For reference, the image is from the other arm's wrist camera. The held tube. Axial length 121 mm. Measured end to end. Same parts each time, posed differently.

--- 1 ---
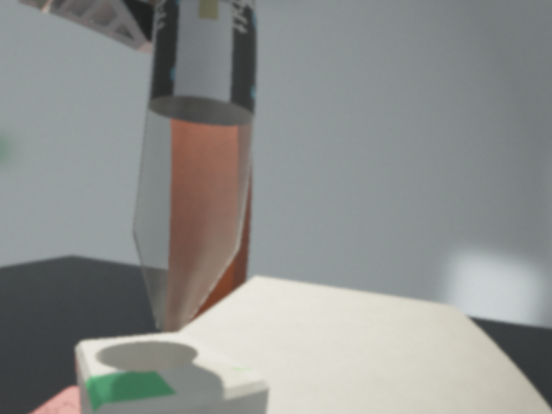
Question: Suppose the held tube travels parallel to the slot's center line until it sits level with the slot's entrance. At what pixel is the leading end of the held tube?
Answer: (169, 351)

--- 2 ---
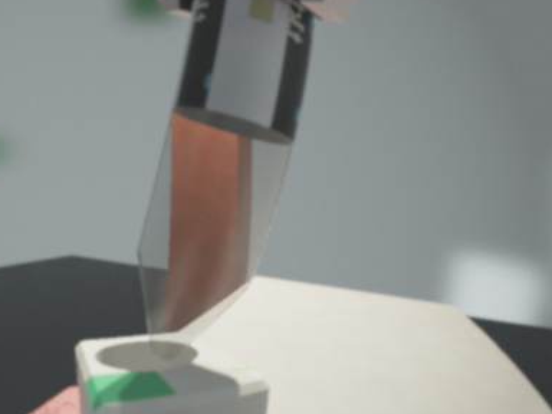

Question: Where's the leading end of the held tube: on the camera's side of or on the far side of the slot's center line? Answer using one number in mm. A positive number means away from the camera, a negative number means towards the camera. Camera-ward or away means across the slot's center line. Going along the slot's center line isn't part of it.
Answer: -4

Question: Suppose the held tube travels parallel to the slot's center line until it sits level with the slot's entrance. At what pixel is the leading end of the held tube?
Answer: (163, 357)

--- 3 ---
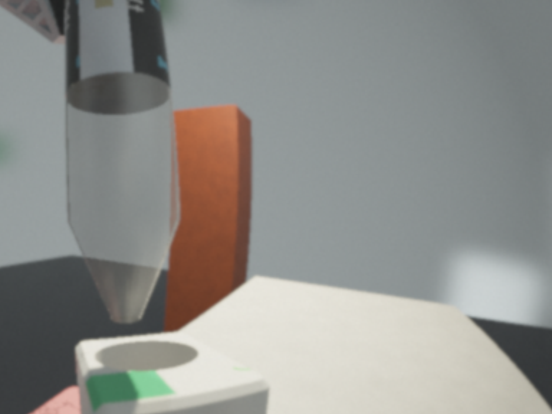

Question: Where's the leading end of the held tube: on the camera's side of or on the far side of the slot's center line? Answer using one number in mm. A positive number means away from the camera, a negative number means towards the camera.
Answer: -6

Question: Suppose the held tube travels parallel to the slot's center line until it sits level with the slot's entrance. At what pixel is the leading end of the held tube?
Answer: (127, 360)

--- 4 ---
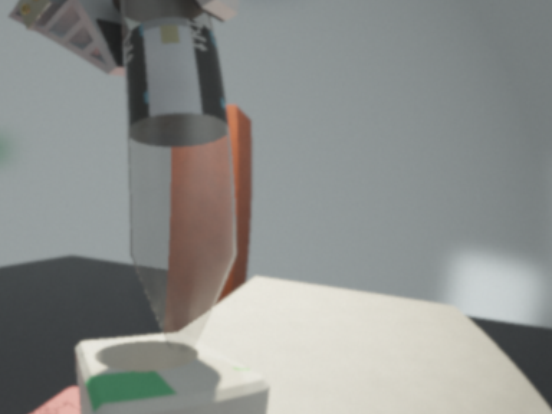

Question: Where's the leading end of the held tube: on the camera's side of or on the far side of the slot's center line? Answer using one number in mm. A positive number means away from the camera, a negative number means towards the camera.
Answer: -1

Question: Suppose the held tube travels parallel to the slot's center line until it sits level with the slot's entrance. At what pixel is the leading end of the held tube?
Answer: (181, 354)

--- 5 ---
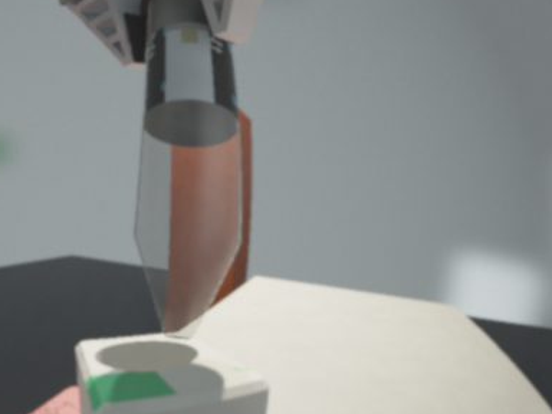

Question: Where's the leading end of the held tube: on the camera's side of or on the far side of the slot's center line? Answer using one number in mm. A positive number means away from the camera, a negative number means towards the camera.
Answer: -7

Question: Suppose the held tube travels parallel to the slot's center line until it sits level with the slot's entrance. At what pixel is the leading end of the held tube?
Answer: (178, 360)
